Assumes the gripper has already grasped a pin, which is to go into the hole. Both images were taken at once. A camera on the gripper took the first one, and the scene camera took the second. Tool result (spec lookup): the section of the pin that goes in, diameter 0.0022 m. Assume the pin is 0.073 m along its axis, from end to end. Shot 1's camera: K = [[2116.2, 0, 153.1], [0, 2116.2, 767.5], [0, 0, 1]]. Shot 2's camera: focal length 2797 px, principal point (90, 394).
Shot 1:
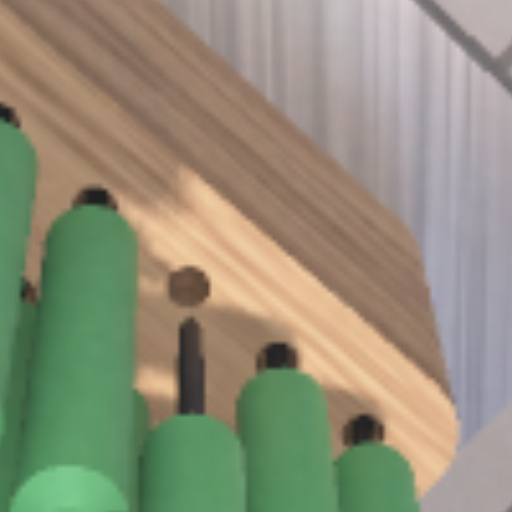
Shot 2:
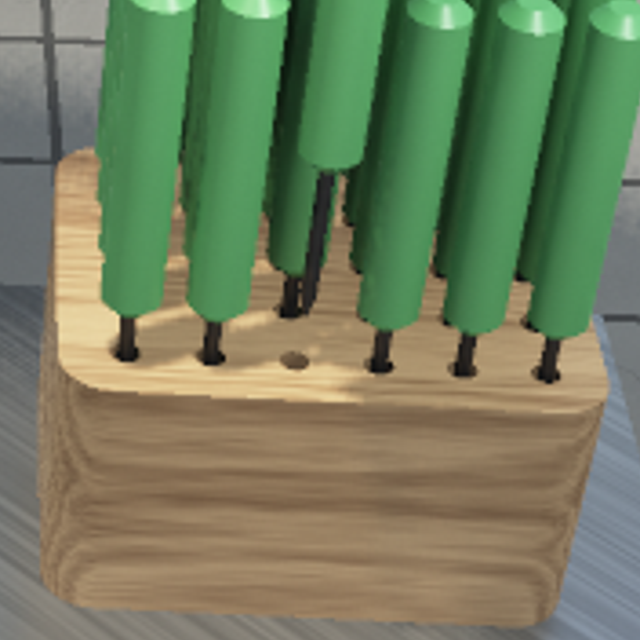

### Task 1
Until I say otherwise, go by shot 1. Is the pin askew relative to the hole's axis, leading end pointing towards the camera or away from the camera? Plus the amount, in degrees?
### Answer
0 degrees
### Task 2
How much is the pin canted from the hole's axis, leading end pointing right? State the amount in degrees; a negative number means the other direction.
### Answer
0
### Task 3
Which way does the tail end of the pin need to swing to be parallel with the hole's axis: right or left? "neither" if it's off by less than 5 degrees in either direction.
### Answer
neither
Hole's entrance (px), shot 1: (188, 287)
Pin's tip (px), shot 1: (190, 316)
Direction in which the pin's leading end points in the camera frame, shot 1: [0.01, -0.61, 0.79]
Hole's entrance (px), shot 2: (294, 361)
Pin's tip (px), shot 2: (305, 317)
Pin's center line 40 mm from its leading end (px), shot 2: (345, 53)
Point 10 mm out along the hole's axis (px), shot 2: (303, 300)
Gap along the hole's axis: 7.8 mm
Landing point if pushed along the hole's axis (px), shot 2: (298, 364)
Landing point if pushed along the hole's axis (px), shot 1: (190, 279)
